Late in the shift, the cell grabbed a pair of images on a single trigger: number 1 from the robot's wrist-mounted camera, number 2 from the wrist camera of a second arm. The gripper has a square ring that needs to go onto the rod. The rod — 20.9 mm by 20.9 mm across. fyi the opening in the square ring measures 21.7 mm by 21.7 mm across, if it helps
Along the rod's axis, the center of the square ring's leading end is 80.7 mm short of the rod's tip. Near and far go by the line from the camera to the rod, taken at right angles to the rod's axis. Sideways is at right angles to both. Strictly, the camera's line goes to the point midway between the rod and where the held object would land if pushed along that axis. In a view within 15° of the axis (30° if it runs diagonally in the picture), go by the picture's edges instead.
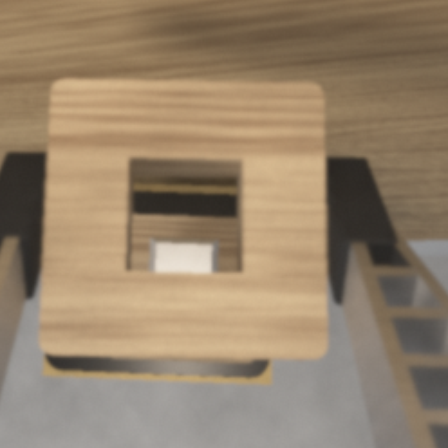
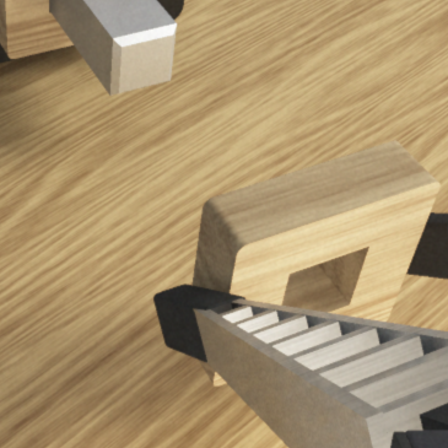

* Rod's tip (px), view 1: (183, 271)
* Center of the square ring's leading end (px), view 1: (184, 228)
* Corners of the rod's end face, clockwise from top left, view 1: (156, 242), (211, 244), (210, 300), (154, 298)
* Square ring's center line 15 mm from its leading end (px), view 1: (185, 215)
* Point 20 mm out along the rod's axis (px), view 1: (183, 263)
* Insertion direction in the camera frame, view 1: [0.01, 0.19, 0.98]
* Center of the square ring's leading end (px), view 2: (286, 245)
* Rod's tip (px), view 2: (145, 64)
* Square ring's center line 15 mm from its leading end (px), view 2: (319, 288)
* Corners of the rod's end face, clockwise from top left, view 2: (121, 46), (173, 34), (168, 80), (119, 93)
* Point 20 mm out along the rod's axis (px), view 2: (175, 102)
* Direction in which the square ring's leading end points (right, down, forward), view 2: [-0.39, -0.68, 0.61]
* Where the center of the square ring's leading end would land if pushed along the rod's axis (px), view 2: (144, 64)
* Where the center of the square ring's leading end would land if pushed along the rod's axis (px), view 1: (184, 271)

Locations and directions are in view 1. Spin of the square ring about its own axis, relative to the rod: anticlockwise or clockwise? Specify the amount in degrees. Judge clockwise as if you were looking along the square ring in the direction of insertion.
Anticlockwise, 1°
